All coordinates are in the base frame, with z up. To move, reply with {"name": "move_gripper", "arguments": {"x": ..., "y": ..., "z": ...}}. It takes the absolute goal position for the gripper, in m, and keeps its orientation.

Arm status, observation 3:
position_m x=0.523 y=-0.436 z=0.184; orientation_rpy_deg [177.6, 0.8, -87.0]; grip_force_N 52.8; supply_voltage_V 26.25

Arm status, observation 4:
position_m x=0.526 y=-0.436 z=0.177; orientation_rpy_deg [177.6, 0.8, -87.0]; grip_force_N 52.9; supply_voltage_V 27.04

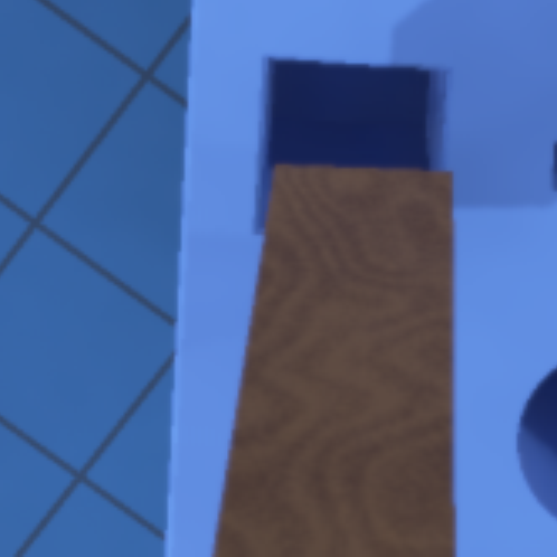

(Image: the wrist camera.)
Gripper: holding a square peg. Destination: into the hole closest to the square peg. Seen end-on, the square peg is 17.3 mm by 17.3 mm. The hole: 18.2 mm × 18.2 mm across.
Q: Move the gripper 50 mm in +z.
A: {"name": "move_gripper", "arguments": {"x": 0.526, "y": -0.436, "z": 0.227}}
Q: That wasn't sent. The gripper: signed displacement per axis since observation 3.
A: x=0.003 y=0.000 z=-0.007
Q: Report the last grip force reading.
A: 52.9 N
